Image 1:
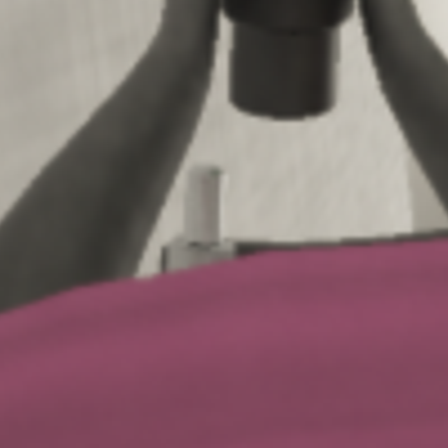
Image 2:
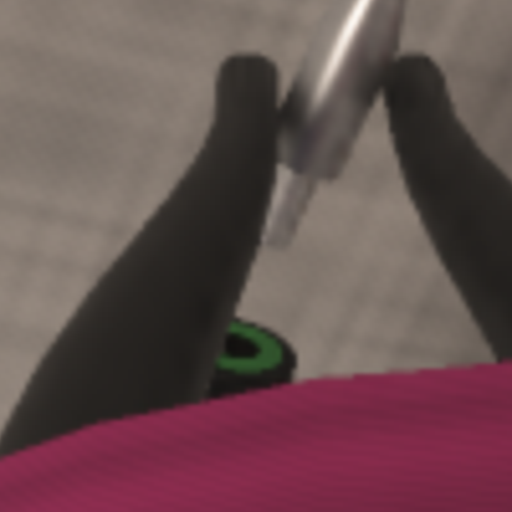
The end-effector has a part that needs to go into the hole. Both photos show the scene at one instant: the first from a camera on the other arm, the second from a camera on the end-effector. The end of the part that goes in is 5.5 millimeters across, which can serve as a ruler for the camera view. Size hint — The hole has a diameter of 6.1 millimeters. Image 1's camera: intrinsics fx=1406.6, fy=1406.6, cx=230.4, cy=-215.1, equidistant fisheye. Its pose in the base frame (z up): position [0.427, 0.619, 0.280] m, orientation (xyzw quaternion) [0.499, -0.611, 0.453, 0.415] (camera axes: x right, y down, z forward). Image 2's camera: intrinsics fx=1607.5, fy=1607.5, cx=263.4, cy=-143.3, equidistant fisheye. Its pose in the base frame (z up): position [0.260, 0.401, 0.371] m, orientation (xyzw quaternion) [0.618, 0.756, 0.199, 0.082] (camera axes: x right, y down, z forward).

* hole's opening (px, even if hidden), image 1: (282,103)
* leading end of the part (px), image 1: (206,166)
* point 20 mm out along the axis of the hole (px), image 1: (275,238)
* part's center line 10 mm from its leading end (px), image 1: (202,237)
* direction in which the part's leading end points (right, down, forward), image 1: [0.05, -0.99, 0.09]
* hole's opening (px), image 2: (233,345)
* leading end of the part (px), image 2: (265,241)
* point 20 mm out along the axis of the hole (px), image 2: (268,184)
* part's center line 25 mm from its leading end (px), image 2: (351,50)
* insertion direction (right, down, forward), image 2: [-0.20, 0.96, 0.19]
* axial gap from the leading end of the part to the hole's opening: 9.0 mm
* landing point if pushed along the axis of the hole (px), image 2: (250,309)
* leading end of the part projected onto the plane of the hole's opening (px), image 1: (208,104)

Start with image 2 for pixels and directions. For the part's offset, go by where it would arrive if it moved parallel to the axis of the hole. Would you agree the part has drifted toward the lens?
No

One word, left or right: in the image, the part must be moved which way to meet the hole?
left

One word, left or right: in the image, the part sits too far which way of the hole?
right

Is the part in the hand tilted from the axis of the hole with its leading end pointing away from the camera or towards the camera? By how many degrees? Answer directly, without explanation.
towards, 1°

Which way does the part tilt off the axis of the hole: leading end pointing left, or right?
left

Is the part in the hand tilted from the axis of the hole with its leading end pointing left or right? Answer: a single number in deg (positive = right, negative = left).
-11

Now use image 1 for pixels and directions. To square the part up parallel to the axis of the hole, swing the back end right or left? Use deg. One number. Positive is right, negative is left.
1

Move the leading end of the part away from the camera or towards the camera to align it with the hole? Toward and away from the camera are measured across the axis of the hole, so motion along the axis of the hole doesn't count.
away

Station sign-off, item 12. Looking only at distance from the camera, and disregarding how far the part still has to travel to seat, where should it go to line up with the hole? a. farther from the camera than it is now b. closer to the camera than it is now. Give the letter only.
a
